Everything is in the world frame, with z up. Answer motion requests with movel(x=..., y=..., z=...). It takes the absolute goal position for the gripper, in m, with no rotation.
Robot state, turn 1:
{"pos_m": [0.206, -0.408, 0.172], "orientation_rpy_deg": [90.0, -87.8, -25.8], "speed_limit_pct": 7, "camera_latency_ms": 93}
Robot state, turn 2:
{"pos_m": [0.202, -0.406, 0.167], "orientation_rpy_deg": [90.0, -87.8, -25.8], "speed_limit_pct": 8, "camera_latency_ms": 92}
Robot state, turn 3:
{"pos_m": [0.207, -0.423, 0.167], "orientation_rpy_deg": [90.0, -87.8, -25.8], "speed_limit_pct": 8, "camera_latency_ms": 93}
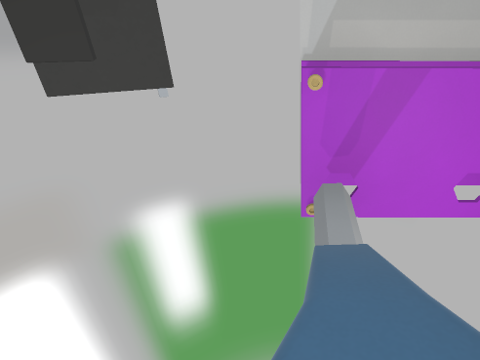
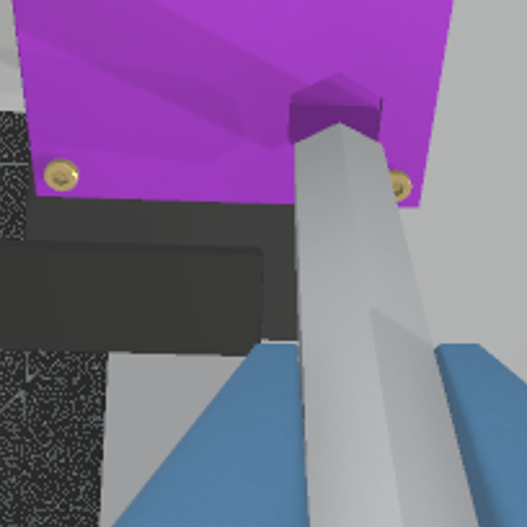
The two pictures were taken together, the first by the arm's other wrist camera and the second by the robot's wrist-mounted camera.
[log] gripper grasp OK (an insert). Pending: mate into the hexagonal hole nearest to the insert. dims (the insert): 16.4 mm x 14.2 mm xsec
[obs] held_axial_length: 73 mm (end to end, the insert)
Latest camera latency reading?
93 ms

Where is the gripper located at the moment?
[0.207, -0.423, 0.167]
